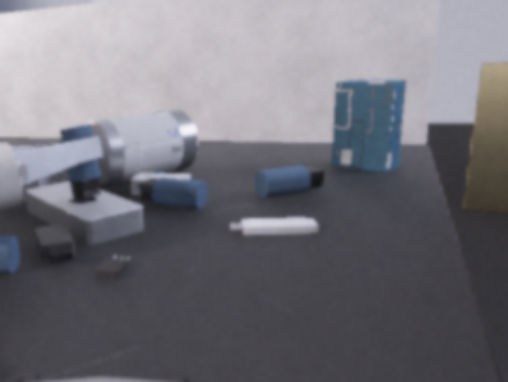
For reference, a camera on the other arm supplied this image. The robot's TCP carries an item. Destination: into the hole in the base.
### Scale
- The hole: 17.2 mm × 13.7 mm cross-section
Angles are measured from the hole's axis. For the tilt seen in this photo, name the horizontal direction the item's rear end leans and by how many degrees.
Left, 7°
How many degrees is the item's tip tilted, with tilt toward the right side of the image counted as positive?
7°
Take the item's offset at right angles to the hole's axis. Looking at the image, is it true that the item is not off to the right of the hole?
No
